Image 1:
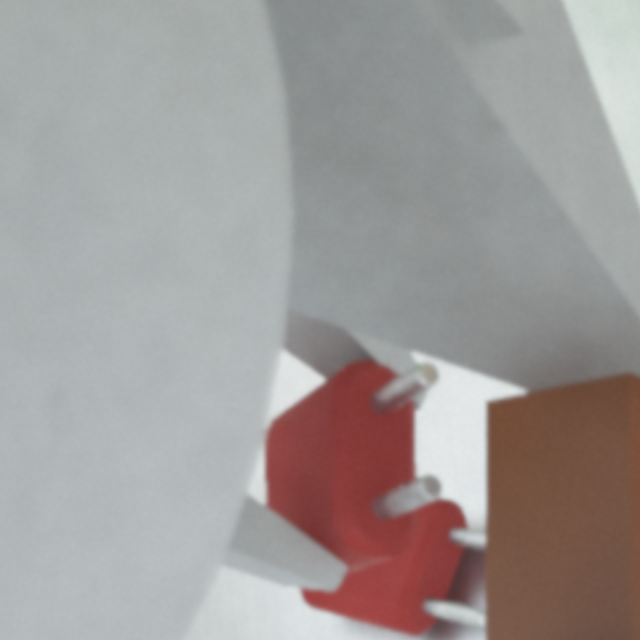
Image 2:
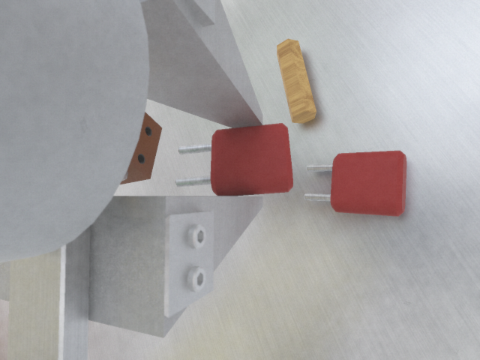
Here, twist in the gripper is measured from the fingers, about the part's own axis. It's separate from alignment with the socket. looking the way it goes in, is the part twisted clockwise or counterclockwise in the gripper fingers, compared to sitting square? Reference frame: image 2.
clockwise
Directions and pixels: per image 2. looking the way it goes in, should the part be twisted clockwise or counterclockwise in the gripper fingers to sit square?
counterclockwise
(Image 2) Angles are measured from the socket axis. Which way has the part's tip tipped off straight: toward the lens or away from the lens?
Toward the lens, by 16°.
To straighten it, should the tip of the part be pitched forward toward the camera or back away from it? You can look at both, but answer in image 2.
The tip should be pitched back away from the camera.
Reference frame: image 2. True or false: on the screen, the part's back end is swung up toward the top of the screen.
False
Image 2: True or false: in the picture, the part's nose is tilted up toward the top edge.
True
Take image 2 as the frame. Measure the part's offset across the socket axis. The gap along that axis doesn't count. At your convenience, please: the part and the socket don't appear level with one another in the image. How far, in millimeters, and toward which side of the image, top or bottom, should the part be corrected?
Toward the top, 15.0 mm
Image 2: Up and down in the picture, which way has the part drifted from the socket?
Down
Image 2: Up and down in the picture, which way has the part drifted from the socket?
Down
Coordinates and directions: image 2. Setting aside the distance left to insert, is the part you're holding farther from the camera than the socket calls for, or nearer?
Nearer
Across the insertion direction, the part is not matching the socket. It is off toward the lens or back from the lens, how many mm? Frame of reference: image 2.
Toward the lens, 11.0 mm.
